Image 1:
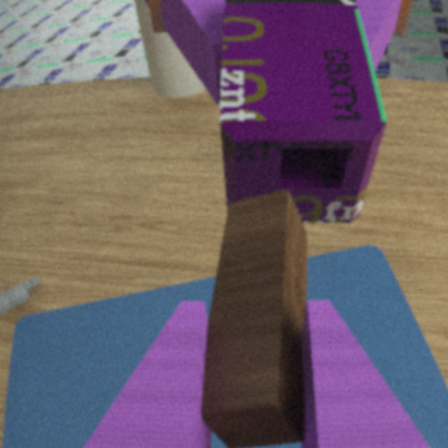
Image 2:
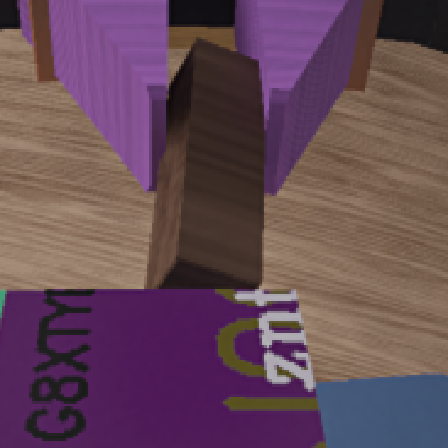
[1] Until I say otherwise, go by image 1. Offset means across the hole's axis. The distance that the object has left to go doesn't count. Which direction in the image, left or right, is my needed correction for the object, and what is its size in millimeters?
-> Right, 8.2 mm

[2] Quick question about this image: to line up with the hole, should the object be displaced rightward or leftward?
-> It should be displaced rightward.

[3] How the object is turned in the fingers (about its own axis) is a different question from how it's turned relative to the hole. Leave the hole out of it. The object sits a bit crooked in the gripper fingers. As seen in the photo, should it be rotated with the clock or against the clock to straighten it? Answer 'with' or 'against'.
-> with

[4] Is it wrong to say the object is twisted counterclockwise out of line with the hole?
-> No

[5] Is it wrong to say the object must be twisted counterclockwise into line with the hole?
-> Yes

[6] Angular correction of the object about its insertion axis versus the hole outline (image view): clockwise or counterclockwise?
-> clockwise

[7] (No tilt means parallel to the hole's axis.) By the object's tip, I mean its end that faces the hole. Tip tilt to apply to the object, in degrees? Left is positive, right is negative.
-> +4°

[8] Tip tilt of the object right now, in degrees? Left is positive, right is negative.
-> -4°

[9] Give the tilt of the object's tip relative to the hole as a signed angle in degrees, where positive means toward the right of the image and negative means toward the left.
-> +4°

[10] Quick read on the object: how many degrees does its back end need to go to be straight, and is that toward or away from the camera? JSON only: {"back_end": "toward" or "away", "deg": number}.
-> {"back_end": "away", "deg": 18}

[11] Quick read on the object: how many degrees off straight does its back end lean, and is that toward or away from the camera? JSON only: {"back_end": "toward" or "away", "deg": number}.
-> {"back_end": "toward", "deg": 18}

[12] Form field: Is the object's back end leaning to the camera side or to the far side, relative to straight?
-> The back end leans 18° to the camera side.
